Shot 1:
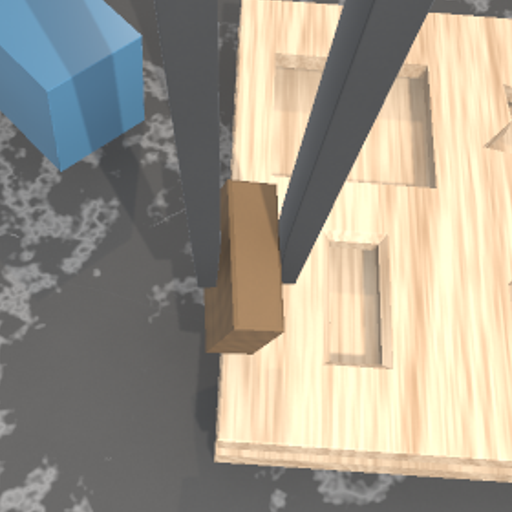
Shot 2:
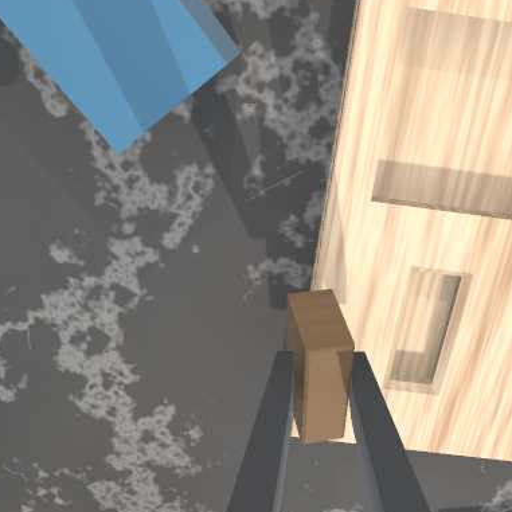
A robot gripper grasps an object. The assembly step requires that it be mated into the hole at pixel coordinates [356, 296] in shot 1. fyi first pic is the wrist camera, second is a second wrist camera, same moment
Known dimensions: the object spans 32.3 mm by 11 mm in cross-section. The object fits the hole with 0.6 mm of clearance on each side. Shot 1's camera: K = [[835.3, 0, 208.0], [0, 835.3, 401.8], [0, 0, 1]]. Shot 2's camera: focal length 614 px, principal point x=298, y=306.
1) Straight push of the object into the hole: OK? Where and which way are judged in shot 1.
Not yet. Tilt the object's back end 17 deg to the left and 9 deg further from the camera, pivoting on its leading end. Twist it 8 deg clockwise, as seen from its back end. Shift the object 30.1 mm to the right and 9.2 mm further from the camera. Then slide it straight in.
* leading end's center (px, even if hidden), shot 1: x=225, y=285
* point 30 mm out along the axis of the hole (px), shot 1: x=387, y=219
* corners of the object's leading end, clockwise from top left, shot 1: x=203, y=220, x=242, y=224, x=248, y=351, x=208, y=350
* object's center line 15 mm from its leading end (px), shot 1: x=247, y=263
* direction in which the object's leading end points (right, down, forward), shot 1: [-0.29, 0.18, 0.94]
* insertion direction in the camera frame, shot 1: [-0.05, 0.41, 0.91]
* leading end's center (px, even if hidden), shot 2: x=306, y=338
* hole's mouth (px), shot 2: x=425, y=334
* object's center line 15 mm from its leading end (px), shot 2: x=320, y=380
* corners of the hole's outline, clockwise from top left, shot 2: x=416, y=273, x=463, y=279, x=433, y=388, x=389, y=383
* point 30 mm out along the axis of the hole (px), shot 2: x=448, y=400
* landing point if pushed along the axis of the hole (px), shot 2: x=306, y=329
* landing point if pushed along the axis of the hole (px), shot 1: x=224, y=297
